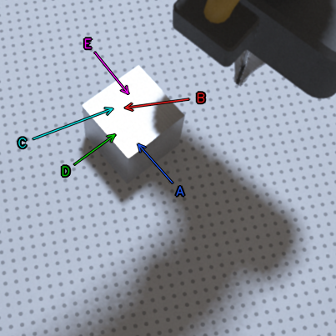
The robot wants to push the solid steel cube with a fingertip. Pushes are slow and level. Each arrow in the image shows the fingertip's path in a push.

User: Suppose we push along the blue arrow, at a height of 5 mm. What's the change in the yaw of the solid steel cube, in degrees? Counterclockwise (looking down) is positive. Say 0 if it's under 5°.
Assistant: 0
